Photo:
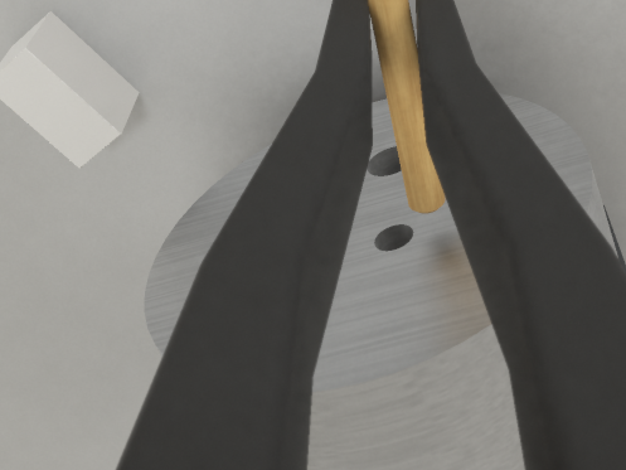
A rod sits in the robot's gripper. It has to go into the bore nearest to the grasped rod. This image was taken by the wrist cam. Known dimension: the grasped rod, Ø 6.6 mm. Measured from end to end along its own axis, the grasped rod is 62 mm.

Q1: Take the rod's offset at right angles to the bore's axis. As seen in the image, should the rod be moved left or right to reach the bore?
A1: Left
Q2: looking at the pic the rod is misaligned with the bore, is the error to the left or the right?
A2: to the right
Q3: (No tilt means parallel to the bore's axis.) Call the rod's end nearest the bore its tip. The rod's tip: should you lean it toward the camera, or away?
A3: toward
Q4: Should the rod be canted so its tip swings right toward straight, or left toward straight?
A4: Right
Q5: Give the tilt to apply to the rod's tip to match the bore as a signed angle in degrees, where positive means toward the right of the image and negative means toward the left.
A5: +8°
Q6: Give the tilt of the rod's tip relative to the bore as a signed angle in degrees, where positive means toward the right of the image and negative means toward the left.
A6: -8°
